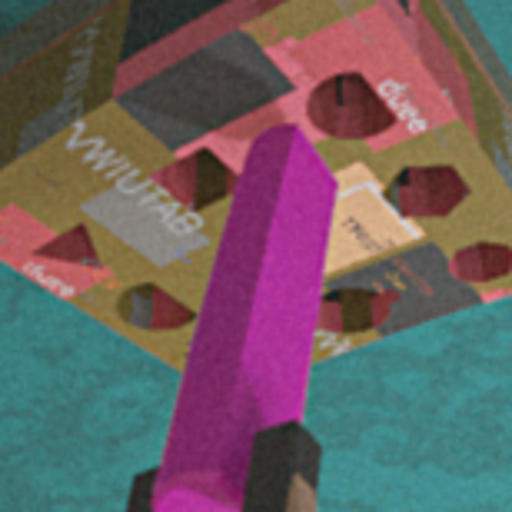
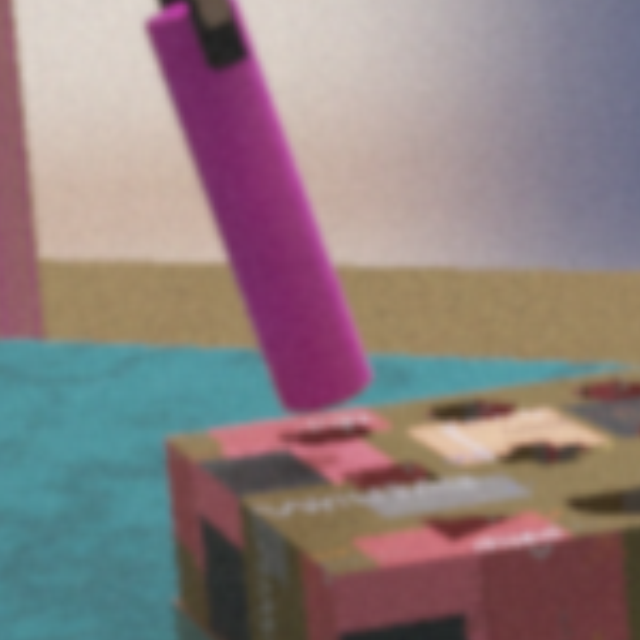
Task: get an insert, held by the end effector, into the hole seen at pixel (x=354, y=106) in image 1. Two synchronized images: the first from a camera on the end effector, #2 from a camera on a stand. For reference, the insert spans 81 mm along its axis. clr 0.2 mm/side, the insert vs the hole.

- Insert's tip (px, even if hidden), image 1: [295, 161]
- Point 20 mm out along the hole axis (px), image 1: [359, 182]
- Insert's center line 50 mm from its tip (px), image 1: [253, 348]
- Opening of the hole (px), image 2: [325, 433]
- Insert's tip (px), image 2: [328, 395]
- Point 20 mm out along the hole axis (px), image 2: [316, 334]
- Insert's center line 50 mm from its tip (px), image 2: [242, 157]
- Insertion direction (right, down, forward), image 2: [0.10, 0.99, 0.07]
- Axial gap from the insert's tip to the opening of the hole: 10.4 mm
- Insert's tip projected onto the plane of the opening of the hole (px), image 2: [332, 448]
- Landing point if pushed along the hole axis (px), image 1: [295, 123]
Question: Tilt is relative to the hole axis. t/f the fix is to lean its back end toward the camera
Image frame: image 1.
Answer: false
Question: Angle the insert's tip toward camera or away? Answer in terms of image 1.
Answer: toward
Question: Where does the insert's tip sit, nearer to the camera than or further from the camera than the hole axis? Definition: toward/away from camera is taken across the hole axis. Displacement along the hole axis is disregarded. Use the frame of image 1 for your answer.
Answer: Further
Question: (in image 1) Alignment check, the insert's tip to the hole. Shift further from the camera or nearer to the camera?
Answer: Nearer
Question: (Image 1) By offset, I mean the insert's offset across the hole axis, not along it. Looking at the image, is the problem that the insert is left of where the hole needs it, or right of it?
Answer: It's left of it.
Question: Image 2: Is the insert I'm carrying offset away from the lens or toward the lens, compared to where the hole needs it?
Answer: It's offset toward the lens.
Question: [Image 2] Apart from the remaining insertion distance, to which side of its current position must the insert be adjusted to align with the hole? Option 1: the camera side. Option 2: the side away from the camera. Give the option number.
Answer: 2
